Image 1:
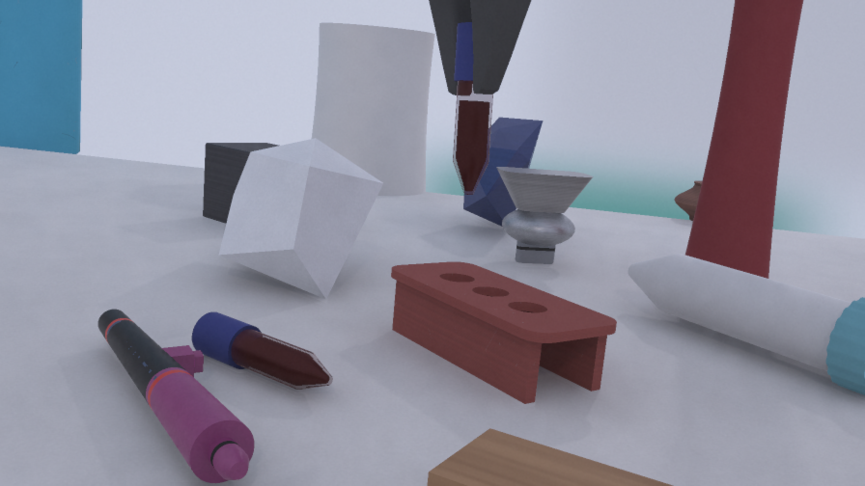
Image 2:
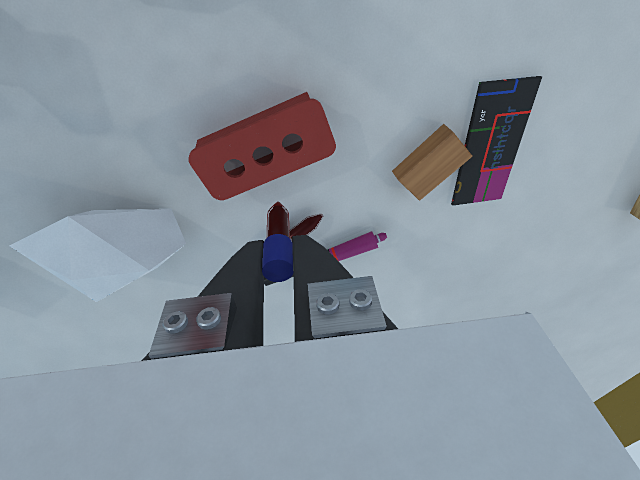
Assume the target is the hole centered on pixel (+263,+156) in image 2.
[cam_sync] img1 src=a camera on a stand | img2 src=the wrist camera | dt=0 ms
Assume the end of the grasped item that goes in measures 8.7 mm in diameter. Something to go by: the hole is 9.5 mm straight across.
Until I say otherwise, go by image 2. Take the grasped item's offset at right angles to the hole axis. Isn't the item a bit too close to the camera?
No
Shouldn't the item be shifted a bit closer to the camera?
Yes
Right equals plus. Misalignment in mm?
4 mm
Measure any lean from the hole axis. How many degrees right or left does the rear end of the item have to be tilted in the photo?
4.3° right.
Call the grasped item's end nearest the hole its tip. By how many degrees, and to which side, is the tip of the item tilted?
4.3° to the right
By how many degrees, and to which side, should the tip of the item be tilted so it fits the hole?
4.3° to the left
